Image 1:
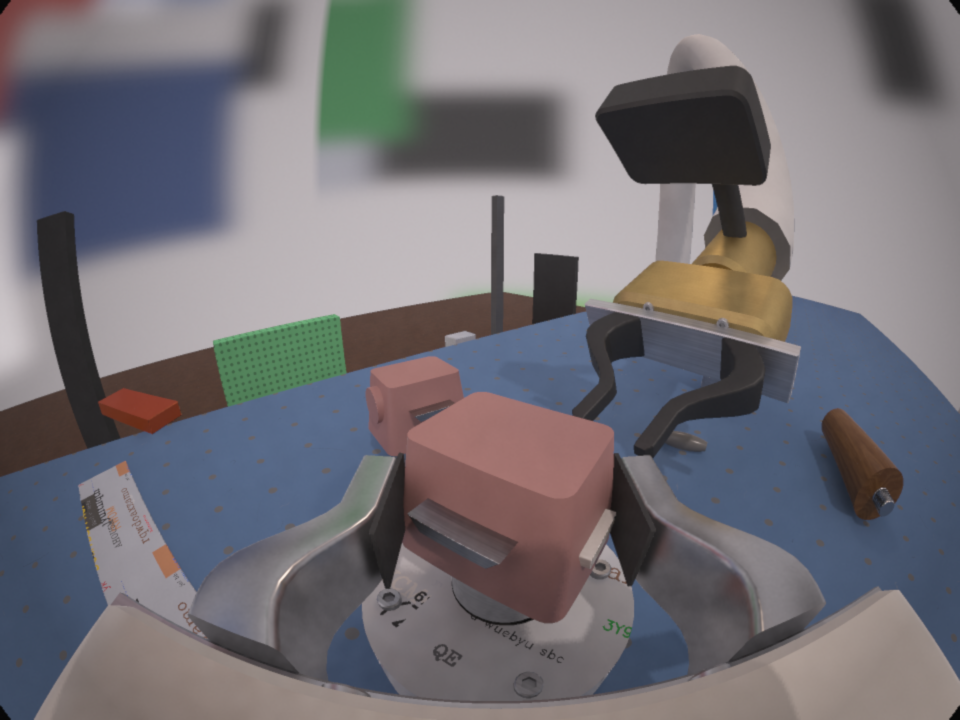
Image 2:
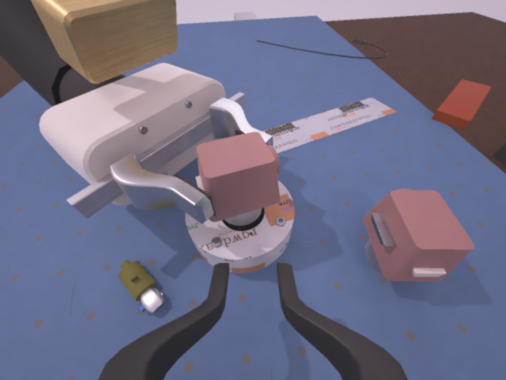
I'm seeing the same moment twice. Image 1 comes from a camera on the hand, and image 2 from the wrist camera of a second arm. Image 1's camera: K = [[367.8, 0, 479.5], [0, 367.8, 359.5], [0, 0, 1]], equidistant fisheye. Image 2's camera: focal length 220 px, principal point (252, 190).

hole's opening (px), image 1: (505, 580)
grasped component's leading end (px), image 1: (504, 581)
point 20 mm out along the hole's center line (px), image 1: (509, 535)
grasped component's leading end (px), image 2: (240, 208)
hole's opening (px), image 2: (242, 211)
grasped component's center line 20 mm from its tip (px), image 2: (238, 189)
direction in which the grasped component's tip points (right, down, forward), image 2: [0.02, 0.65, 0.76]
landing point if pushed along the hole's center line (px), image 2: (241, 209)
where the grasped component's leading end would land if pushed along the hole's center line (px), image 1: (504, 585)

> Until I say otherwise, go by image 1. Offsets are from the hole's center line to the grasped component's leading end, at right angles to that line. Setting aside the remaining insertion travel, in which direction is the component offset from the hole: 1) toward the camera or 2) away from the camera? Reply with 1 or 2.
1

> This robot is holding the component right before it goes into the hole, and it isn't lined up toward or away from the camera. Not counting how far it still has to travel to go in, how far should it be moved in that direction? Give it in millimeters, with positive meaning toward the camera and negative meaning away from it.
-2 mm

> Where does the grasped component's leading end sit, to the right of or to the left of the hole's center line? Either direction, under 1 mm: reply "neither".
neither

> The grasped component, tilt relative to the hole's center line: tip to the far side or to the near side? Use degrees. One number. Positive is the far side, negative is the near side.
0

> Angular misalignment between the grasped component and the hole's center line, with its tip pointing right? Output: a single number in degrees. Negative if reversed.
0

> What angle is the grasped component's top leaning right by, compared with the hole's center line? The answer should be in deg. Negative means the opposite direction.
0

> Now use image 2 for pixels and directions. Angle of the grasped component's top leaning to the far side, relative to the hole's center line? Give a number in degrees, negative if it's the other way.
0

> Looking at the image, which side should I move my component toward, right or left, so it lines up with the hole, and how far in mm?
Right, 1 mm

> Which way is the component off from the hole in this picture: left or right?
left

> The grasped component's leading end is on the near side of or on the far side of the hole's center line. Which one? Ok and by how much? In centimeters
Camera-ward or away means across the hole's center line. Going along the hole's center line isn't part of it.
0.1 cm to the far side

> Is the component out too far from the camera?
Yes
